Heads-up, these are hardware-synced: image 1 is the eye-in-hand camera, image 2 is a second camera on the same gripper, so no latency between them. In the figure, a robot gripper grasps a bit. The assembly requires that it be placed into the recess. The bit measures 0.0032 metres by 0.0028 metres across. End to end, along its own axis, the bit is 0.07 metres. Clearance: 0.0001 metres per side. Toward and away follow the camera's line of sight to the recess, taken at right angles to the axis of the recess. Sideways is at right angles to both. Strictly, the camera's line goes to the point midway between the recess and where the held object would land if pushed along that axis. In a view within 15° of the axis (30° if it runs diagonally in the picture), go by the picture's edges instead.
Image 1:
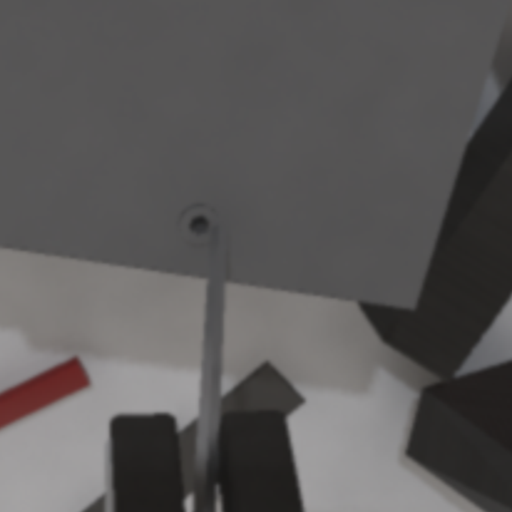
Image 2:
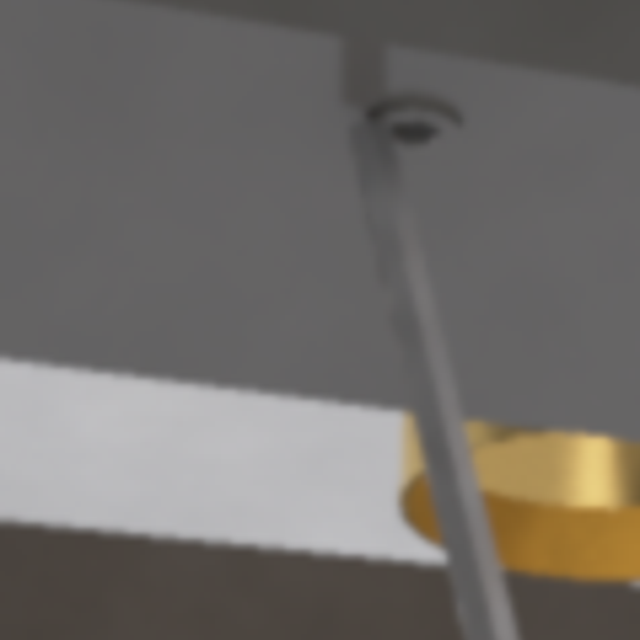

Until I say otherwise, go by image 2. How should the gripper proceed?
Swing the bit's tail end 12.1° to the left and 9.7° further from the camera, pivoting on its tip. Turn it 11.7° clockwise, as seen from its tail end. Move the bit 3 mm to the right and 1 mm further from the camera. Then guide it straight in.
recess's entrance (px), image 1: [199, 225]
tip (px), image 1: [218, 231]
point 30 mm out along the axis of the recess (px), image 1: [235, 308]
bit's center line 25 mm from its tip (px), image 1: [213, 326]
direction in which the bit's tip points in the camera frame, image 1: [0.10, -0.47, 0.88]
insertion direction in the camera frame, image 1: [-0.10, -0.30, 0.95]
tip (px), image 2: [368, 130]
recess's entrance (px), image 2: [413, 133]
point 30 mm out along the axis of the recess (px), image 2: [403, 548]
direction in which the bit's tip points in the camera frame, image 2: [-0.19, -0.78, 0.60]
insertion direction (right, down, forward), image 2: [0.02, -0.88, 0.47]
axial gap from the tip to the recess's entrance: 0 mm
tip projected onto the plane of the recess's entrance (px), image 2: [368, 124]
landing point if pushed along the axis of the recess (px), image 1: [218, 230]
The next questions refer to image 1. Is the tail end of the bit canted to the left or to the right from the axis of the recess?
left
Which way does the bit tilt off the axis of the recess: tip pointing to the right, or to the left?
right
